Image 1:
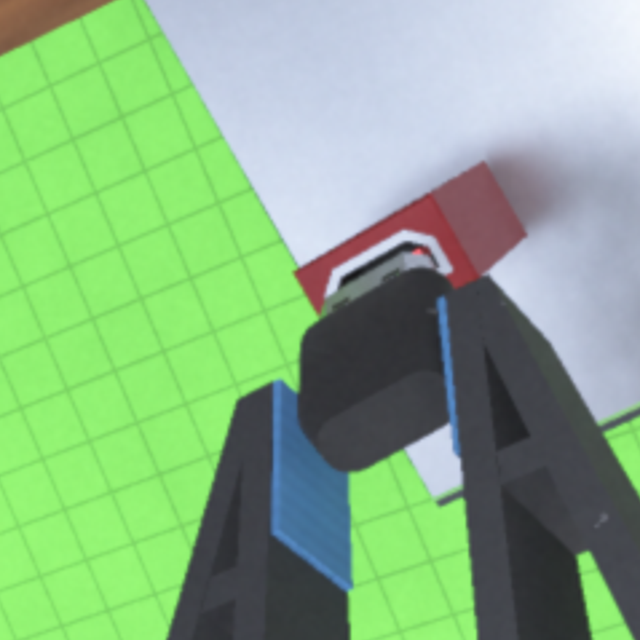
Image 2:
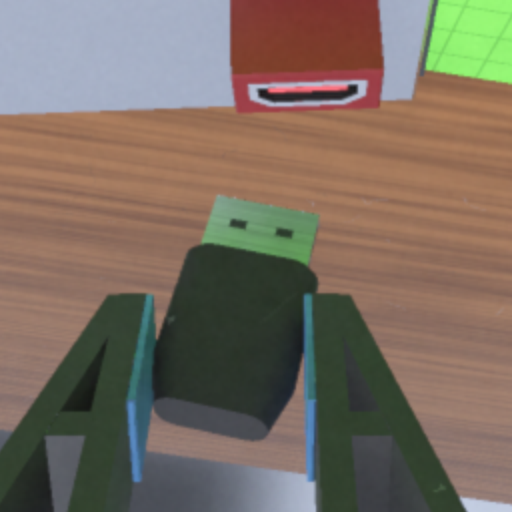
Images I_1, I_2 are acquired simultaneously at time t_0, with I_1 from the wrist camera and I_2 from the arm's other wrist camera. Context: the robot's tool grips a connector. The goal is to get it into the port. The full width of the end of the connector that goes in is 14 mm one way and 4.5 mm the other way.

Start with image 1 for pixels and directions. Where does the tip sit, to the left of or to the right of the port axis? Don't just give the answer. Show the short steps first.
Tip at (375, 290), port at (382, 275)
Gap along the axis ≈ 18.0 mm
Pushed straight in, it lands at (424, 254)
Its miss has a component of 41.3 px to the right
Scale that way ≈ 7.89 px/mm
Offset = 41.3 / 7.89 = 5.2 mm
Answer: right

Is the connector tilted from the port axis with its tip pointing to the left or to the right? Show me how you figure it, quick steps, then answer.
Tip at (375, 290)
30 mm back along its center line: (387, 420)
If it were straight, that would be at (265, 370)
The difference has a component of 113.3 px to the right
At about 10.54 px/mm, that's 113.3 / 10.54 = 10.7 mm
Its tail end leans asin(10.7 / 30) = 21° that way, so its tip points to the left
Answer: left

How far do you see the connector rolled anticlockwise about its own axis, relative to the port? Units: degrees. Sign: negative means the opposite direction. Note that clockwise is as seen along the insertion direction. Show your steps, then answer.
Across its tip, its midline runs from (320, 321) to (430, 258)
Matched to the port, that would run from (321, 322) to (429, 256)
So it's rolled about 2° clockwise
Answer: -2

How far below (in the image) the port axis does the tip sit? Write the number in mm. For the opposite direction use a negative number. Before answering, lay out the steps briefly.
Tip at (375, 290), port at (382, 275)
Gap along the axis ≈ 18.0 mm
Pushed straight in, it lands at (424, 254)
Its miss has a component of 25.0 px toward the top of the picture
Scale that way ≈ 8.0 px/mm
Offset = 25.0 / 8.0 = 3.1 mm
Answer: -3.1

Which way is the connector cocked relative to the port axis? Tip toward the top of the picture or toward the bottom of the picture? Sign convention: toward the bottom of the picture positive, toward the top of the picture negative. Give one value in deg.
-8

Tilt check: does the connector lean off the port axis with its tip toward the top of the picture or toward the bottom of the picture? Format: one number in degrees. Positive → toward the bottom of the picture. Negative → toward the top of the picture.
-8

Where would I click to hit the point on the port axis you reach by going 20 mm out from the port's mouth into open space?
(323, 317)

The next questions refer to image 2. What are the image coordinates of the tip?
(268, 214)

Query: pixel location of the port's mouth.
(307, 93)

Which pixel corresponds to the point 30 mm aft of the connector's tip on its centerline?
(210, 416)

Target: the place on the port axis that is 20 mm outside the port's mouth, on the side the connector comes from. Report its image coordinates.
(313, 227)

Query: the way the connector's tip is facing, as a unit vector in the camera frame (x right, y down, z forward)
[0.21, -0.67, 0.71]

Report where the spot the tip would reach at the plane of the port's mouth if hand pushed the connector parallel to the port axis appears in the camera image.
(265, 94)

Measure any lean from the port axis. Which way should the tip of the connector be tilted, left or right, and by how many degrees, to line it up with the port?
Left, 13 degrees
